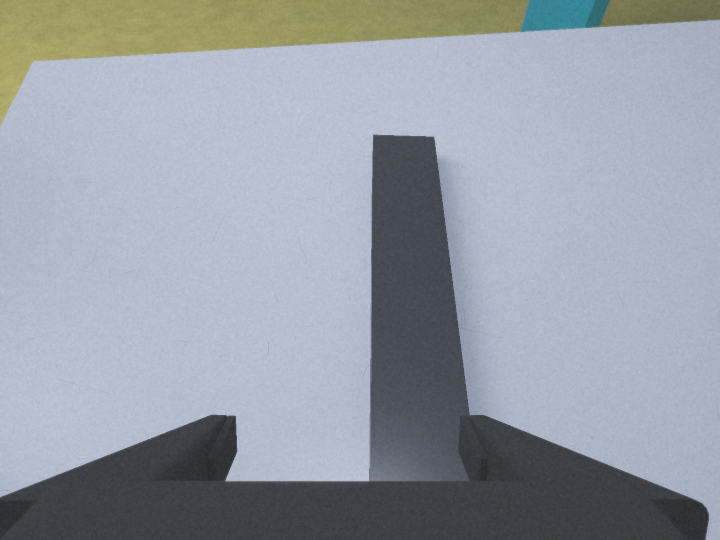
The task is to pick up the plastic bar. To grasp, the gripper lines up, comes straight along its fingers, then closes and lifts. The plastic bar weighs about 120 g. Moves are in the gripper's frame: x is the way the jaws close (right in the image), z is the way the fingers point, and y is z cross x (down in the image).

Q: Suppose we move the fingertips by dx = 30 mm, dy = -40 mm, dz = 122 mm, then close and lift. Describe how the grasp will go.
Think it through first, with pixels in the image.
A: Open fingertips: (346, 239) and (468, 240)
Their height above the table: 17 mm
Way in: clear.
The fingers overlap it by 4 mm from their tips.
Width at the pads: 39 mm
Once gripped, the pads press on it head-on.
Weight: about 120 g
Center of mass: (409, 274)
The pads can hold that.
Answer: It's held firmly, and lifts cleanly.

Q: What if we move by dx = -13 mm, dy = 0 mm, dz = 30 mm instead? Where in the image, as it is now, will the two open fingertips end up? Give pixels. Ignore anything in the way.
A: (220, 387) and (402, 387)

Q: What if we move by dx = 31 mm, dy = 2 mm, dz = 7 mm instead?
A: (344, 427) and (553, 427)

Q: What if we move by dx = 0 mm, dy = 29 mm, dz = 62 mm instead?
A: (273, 419) and (423, 419)

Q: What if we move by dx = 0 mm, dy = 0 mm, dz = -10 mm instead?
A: (228, 452) and (466, 452)

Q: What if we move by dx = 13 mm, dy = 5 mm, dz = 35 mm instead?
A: (297, 394) and (473, 395)

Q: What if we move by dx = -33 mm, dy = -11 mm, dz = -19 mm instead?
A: (78, 431) and (342, 431)

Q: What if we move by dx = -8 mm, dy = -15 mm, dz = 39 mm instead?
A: (238, 337) and (415, 338)
